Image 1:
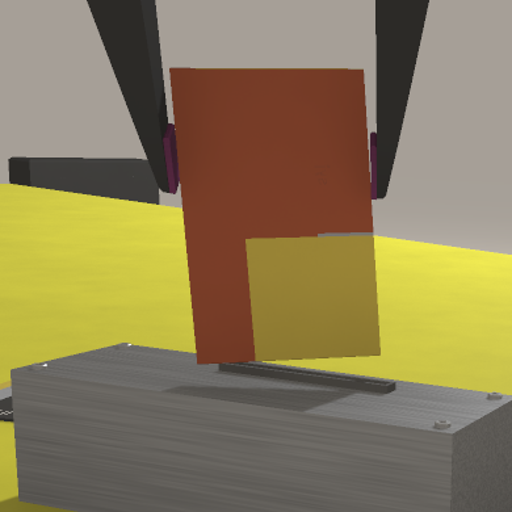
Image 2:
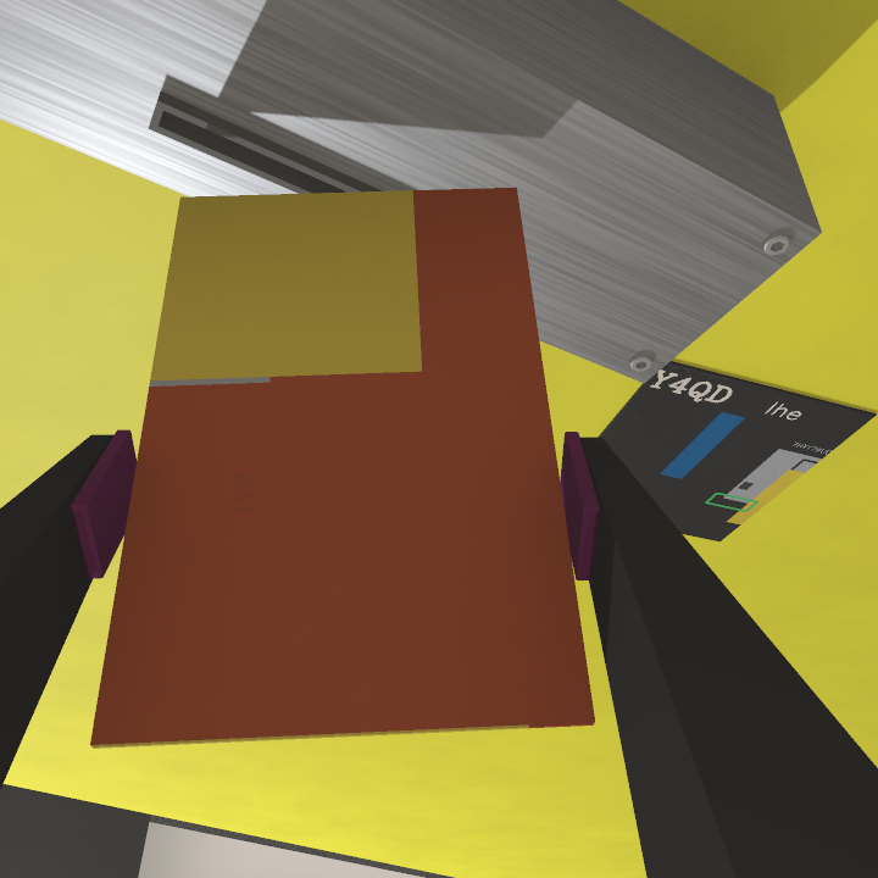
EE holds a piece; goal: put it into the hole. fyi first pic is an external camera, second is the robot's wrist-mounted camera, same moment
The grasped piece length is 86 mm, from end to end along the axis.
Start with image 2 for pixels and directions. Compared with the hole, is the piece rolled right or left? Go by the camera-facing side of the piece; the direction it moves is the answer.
left
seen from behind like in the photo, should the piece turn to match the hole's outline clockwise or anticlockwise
clockwise
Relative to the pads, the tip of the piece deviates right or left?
left
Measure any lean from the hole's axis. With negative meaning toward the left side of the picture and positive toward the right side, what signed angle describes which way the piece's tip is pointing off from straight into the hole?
-4°
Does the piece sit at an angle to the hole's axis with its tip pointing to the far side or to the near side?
near side
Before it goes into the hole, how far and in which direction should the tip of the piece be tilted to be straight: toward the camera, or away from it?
2° away from the camera
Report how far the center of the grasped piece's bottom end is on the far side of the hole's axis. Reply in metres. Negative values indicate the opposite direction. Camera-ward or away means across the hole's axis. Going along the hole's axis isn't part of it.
-0.0042
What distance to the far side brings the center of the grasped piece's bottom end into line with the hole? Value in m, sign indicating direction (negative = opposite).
0.0042
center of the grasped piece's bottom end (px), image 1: [290, 359]
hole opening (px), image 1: [306, 372]
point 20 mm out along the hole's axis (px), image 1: [305, 308]
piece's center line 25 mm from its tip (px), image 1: [284, 278]
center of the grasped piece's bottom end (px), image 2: [349, 193]
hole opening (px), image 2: [327, 191]
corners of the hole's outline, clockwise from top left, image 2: [163, 110], [476, 249], [467, 260], [158, 126]
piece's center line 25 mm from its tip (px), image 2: [348, 309]
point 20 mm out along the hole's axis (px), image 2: [315, 275]
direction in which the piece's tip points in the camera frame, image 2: [-0.05, -0.83, 0.55]
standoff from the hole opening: 0.0047 m
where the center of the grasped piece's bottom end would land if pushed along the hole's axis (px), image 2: [351, 175]
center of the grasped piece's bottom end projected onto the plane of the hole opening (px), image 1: [290, 374]
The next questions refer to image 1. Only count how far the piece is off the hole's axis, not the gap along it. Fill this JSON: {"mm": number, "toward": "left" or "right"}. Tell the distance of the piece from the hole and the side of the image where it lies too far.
{"mm": 4.5, "toward": "left"}
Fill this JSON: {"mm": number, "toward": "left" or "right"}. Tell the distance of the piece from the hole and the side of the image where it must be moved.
{"mm": 4.5, "toward": "right"}
